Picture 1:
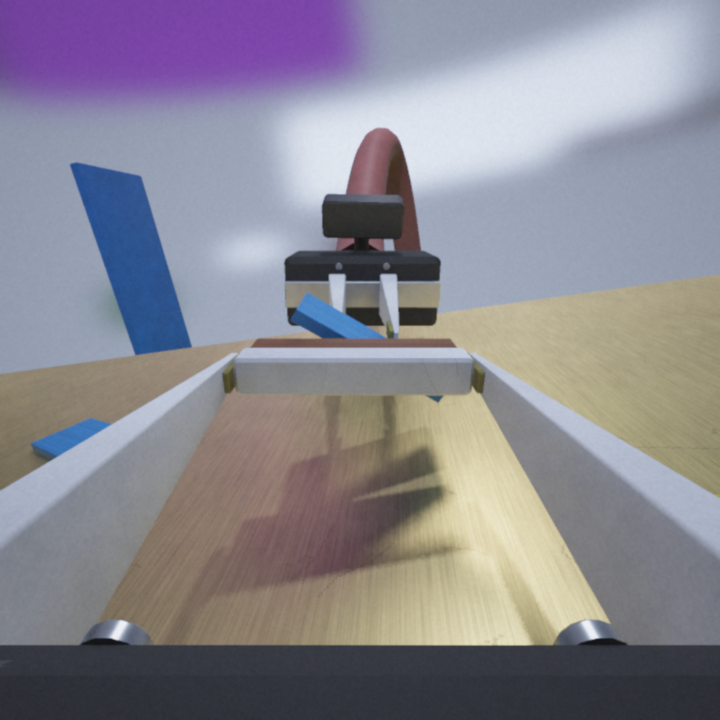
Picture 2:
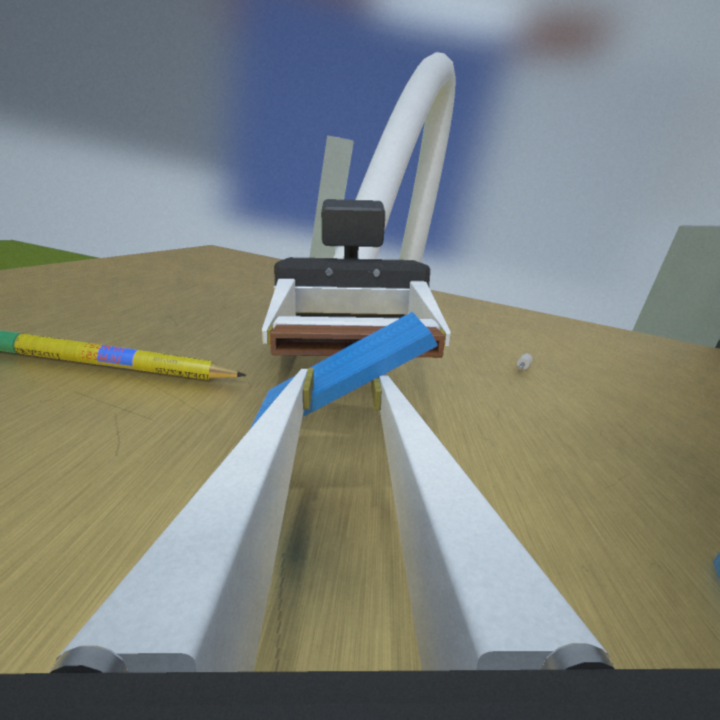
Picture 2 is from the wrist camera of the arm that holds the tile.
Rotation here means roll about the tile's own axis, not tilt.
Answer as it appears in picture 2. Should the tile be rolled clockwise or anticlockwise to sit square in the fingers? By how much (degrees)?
30.6° clockwise
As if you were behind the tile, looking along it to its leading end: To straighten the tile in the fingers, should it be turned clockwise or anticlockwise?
clockwise
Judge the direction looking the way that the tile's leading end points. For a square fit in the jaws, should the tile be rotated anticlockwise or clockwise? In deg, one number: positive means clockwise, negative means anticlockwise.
30.6
